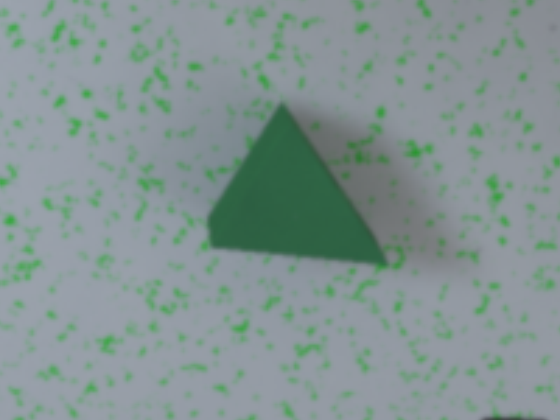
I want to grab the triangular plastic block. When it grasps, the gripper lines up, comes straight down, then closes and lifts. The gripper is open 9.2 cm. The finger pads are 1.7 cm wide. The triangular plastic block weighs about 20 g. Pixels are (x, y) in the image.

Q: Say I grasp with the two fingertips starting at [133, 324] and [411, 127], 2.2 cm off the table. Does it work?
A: Yes.
